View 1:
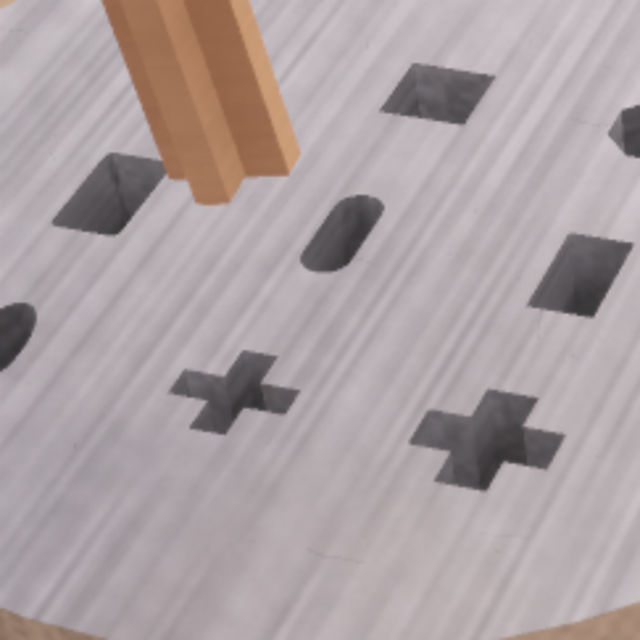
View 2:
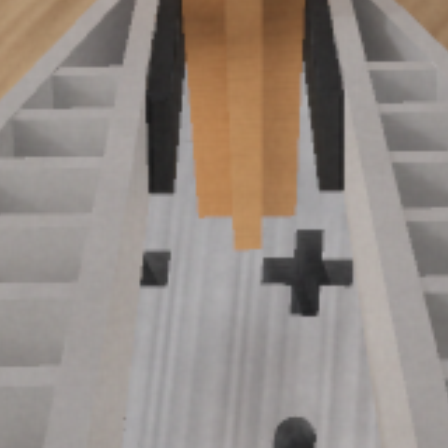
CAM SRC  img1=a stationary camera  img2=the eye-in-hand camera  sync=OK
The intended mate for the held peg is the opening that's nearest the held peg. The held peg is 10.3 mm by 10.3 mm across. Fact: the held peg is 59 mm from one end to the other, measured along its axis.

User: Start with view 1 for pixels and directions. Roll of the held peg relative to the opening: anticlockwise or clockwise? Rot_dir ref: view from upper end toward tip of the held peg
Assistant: Anticlockwise
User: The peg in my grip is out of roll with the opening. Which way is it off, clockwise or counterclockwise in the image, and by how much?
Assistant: Counterclockwise, by 6°.
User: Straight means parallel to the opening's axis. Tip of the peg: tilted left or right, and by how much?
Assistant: Right by 8°
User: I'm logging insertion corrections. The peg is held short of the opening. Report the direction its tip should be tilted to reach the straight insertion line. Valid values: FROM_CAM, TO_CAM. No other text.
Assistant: FROM_CAM
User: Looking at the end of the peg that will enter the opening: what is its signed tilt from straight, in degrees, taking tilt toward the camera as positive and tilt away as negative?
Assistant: 5°
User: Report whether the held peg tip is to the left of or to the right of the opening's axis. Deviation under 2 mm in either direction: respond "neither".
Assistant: Right
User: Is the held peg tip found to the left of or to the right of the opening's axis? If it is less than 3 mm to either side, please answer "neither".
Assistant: Right
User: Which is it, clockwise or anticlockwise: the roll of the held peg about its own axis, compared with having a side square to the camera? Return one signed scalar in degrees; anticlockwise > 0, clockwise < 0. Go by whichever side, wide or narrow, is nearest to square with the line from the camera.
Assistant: -30
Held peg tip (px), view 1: (236, 170)
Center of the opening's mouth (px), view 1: (234, 391)
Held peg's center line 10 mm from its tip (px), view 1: (197, 60)
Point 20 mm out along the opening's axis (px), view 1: (194, 197)
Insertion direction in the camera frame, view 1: [0.00, 0.71, 0.70]
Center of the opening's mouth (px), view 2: (307, 271)
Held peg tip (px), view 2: (246, 206)
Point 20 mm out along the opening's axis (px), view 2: (281, 200)
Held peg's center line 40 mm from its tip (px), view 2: (243, 20)
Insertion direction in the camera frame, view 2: [0.18, 0.54, 0.82]
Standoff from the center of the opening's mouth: 22.1 mm
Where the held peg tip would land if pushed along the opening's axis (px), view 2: (278, 284)
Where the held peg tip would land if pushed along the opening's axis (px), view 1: (277, 387)
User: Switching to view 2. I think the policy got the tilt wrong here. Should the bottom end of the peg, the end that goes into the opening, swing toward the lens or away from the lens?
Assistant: toward
